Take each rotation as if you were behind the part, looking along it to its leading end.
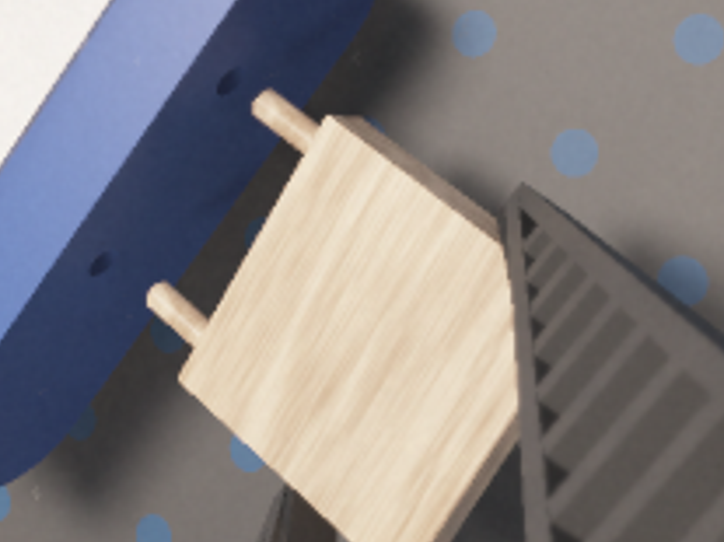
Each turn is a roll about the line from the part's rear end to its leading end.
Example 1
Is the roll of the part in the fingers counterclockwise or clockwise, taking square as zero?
counterclockwise

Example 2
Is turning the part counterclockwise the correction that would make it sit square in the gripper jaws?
no

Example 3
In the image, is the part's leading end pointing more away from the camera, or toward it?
away
